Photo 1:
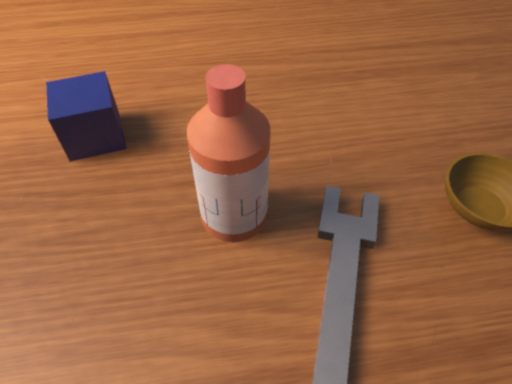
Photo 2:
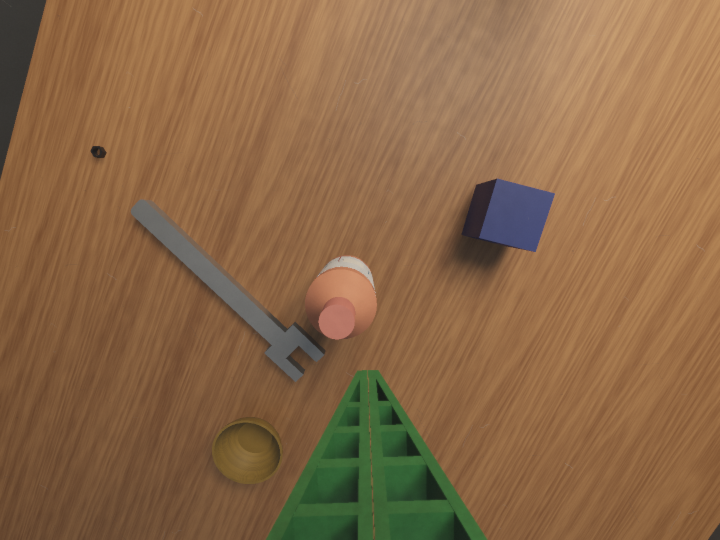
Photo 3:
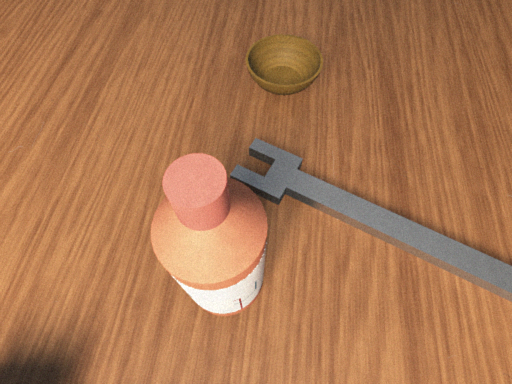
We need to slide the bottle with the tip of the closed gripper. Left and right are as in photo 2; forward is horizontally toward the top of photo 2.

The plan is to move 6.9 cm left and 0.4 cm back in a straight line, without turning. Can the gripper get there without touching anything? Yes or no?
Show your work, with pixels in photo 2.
Path of the gripper's tip: (368, 384) to (171, 394)
Height above the table: 30.7 cm to 30.7 cm
Nothing is in the way.
Answer: Yes
